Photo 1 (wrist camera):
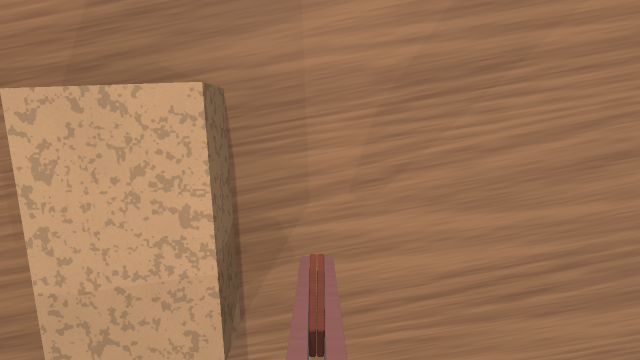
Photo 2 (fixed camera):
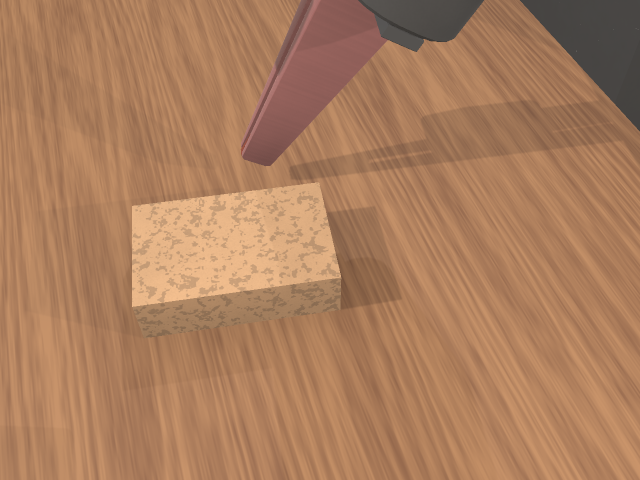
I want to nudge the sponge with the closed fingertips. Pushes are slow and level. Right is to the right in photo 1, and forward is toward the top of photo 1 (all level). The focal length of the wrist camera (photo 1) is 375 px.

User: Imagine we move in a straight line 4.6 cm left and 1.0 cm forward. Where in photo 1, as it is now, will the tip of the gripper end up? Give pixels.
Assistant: (182, 241)

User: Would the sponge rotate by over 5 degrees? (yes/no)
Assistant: no

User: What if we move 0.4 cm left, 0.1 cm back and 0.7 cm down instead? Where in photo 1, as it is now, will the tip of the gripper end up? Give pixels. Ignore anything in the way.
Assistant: (305, 264)
